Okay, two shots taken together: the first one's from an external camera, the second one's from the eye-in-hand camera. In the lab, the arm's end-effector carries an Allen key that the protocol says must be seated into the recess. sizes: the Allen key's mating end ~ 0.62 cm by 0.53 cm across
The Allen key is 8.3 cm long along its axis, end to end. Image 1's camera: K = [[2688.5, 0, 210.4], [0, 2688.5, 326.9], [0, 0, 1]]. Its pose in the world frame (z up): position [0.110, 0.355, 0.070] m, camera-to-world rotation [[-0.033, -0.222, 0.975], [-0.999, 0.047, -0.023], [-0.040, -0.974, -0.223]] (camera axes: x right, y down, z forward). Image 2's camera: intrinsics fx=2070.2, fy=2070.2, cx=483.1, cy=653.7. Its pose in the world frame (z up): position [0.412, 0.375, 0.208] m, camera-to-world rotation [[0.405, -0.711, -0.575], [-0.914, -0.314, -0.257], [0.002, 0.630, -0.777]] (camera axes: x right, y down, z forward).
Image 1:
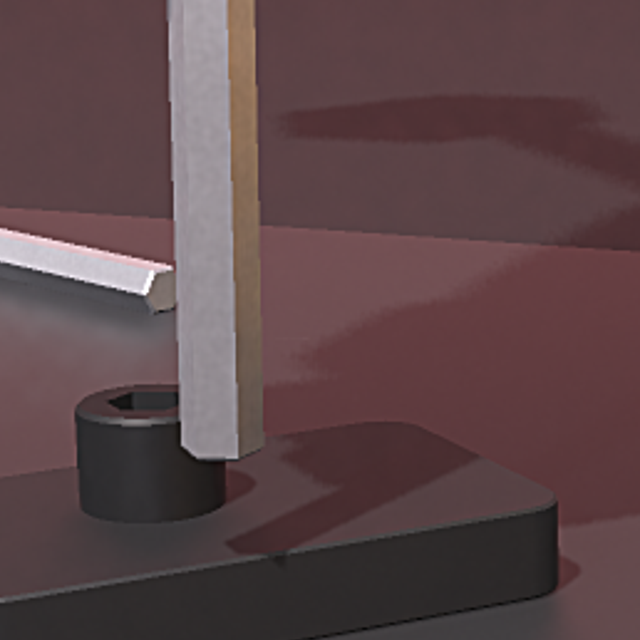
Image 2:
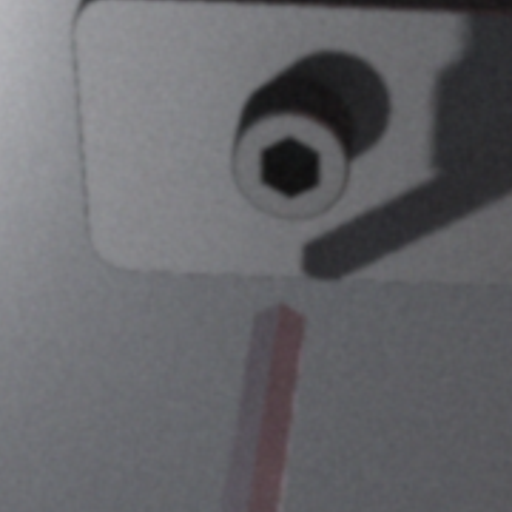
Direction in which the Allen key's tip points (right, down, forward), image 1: [0.03, 0.96, 0.29]

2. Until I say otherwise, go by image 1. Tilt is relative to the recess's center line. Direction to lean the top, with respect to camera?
Away from the camera.
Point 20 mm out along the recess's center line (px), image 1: (136, 154)

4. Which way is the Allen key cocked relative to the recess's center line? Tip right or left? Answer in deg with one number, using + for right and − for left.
-1
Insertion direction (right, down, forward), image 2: [0.00, -0.63, 0.78]
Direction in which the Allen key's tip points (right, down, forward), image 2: [0.02, -0.68, 0.73]
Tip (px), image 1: (222, 450)

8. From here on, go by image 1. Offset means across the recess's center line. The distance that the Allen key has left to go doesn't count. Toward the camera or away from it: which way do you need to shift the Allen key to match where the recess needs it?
Away

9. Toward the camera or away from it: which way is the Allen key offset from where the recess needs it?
Toward
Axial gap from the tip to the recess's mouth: 0 mm
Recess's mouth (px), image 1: (148, 400)
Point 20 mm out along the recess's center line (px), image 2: (275, 264)
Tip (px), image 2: (280, 324)
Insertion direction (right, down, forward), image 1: [0.04, 0.97, 0.22]
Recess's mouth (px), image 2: (290, 167)
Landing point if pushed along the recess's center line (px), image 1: (222, 454)
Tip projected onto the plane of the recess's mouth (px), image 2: (280, 323)
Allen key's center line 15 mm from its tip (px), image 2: (267, 409)

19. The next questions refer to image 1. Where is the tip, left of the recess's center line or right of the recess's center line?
Right
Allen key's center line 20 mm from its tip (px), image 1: (215, 187)
